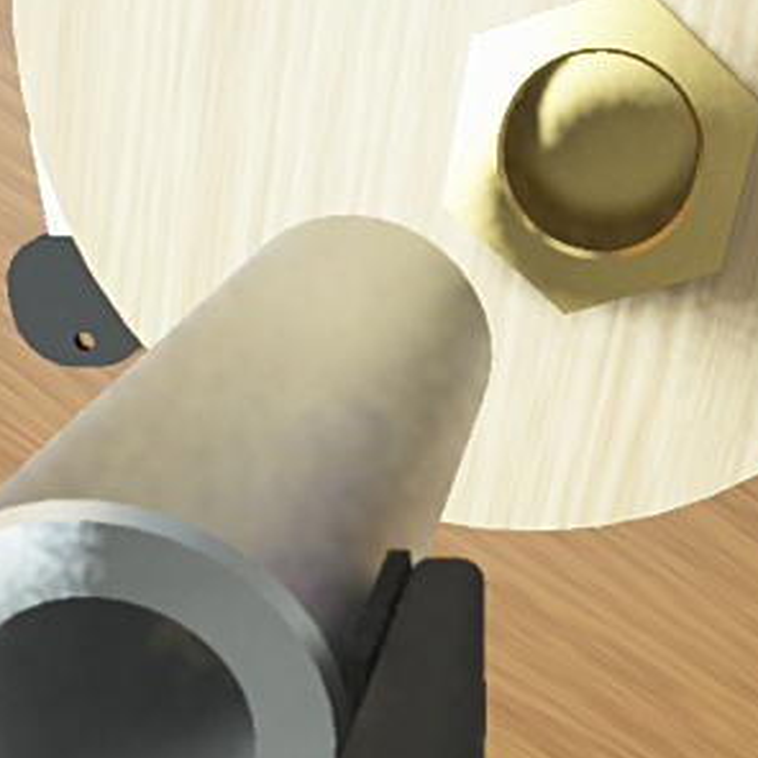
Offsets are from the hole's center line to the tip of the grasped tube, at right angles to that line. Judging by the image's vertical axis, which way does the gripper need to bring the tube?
Up
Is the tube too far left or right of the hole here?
left
